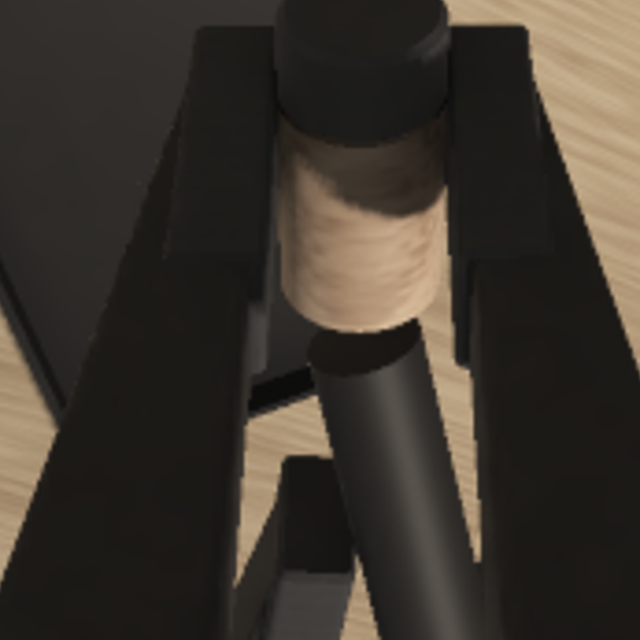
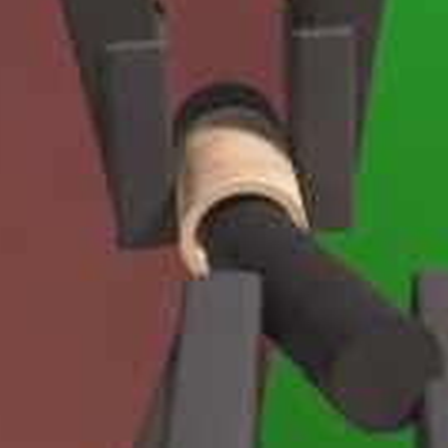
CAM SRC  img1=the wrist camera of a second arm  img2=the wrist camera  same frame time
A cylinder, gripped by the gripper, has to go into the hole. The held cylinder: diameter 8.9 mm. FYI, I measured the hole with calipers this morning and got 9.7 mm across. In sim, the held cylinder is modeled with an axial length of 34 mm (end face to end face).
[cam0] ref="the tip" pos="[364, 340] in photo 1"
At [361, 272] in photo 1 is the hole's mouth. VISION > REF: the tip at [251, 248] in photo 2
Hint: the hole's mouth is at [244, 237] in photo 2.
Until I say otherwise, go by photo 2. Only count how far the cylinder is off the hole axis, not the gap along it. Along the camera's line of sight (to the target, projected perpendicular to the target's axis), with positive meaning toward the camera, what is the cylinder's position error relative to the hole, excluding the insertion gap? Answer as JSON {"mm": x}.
{"mm": 2}
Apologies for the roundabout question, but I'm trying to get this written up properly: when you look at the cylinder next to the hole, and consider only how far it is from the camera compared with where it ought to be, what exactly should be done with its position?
Move it farther from the camera
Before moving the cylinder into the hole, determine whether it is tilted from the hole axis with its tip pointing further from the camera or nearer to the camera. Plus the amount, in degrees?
Further, 11°
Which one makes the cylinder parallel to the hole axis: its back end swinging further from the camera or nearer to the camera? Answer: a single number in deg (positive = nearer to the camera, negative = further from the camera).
-11
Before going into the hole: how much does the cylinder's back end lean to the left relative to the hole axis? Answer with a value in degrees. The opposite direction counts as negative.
-14
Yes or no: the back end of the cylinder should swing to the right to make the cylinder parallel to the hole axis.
No
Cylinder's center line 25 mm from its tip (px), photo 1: [429, 609]
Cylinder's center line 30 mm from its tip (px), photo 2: [367, 356]
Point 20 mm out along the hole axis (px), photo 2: [264, 353]
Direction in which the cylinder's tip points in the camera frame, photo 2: [-0.43, -0.14, 0.89]
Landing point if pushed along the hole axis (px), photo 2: [246, 221]
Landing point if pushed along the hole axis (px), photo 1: [364, 288]
